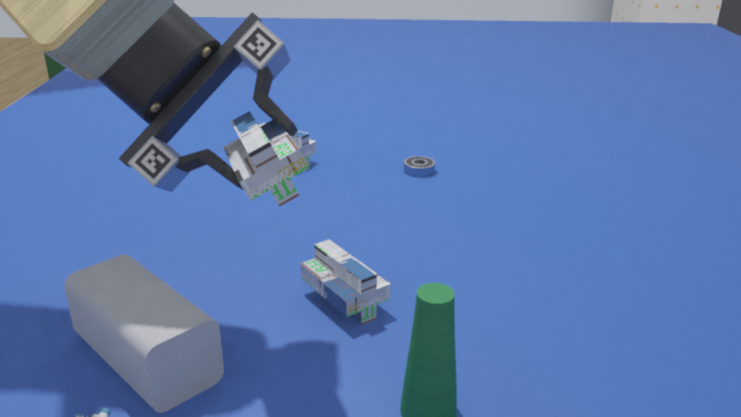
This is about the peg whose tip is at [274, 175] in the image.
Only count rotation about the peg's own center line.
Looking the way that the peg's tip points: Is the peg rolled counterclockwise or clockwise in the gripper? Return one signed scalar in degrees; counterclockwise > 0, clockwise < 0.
17
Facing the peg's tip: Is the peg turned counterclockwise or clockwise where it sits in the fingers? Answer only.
Clockwise
